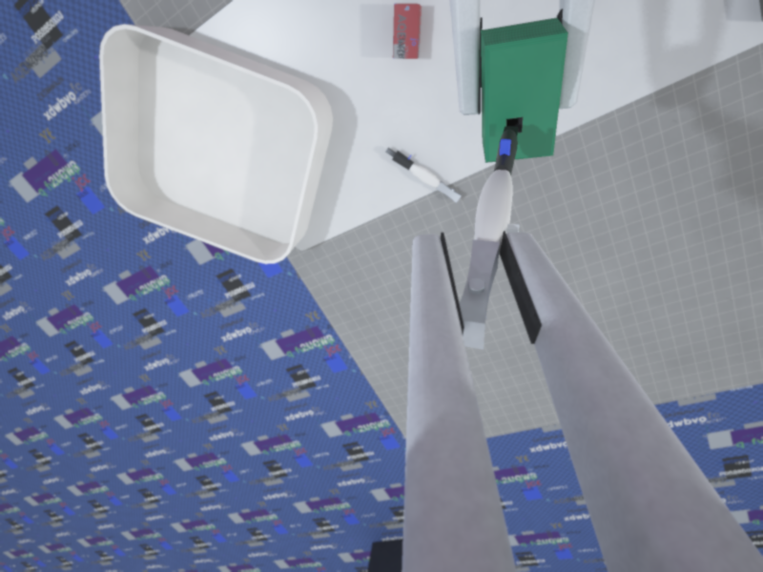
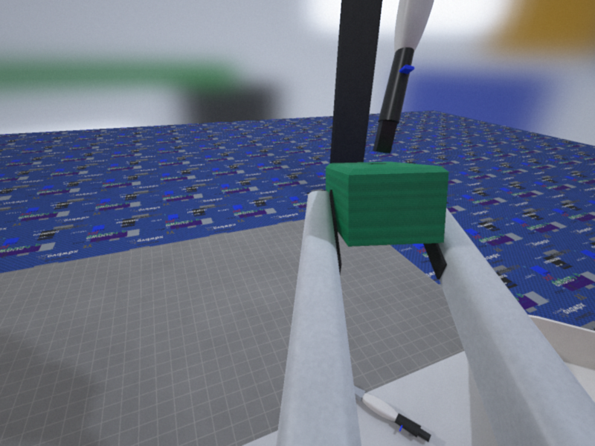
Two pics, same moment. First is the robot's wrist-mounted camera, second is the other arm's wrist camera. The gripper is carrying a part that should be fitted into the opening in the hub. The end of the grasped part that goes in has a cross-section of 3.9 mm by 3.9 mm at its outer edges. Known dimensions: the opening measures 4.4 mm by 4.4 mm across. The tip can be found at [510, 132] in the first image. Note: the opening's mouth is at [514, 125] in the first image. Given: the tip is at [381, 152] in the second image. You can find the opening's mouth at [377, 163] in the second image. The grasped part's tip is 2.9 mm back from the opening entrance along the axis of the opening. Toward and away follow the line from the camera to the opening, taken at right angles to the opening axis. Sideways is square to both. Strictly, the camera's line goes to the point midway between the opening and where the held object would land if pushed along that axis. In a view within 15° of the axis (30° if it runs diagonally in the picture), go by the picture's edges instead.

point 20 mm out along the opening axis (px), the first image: [523, 160]
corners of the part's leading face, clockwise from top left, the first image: [504, 126], [518, 126], [517, 139], [503, 138]
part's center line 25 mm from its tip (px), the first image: [501, 179]
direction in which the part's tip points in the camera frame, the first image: [0.30, -0.71, 0.64]
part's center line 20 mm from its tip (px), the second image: [399, 73]
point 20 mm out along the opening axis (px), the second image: [379, 83]
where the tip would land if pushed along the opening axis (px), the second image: [381, 163]
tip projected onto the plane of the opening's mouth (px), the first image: [509, 128]
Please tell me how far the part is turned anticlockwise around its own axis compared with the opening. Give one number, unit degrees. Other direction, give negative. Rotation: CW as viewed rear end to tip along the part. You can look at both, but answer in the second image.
-2
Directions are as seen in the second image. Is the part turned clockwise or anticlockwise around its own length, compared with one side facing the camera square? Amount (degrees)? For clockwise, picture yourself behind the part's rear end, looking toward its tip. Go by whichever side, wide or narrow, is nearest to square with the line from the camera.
Unclear from this view: somewhere between 1° clockwise and 31° anticlockwise. A closer look or another angle would help.
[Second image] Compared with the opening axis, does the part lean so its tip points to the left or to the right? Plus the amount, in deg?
11° left
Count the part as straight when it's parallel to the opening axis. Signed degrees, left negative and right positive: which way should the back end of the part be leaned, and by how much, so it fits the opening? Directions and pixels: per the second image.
-11°
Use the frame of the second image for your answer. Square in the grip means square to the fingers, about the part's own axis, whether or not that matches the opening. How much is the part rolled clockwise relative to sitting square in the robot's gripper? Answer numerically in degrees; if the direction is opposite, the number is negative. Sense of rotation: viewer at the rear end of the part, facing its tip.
-7
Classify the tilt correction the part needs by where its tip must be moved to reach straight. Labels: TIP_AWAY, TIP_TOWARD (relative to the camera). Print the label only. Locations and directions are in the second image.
TIP_AWAY
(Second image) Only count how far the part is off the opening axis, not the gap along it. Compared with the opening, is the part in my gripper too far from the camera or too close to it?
It's too far from the camera.
